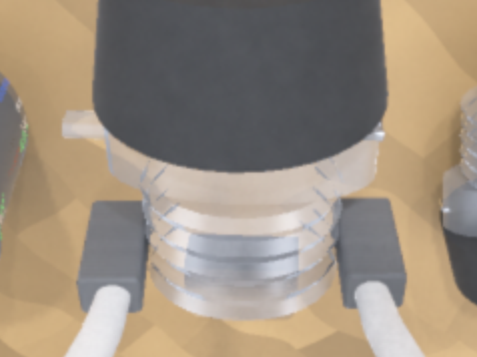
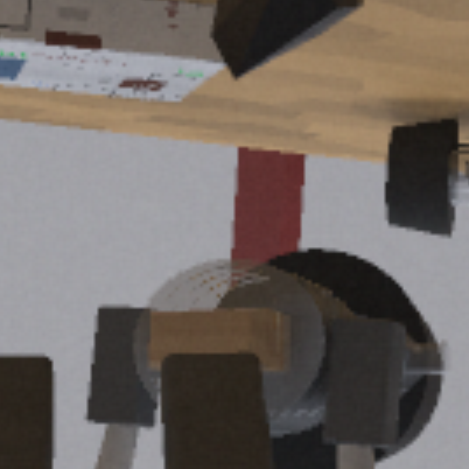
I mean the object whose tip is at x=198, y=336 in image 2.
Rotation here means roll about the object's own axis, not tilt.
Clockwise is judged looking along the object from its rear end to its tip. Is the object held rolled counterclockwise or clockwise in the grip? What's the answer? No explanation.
Clockwise
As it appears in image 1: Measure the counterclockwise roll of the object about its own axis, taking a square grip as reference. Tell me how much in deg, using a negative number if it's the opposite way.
-4
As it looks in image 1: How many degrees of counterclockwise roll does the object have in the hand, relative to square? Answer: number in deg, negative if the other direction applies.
-4
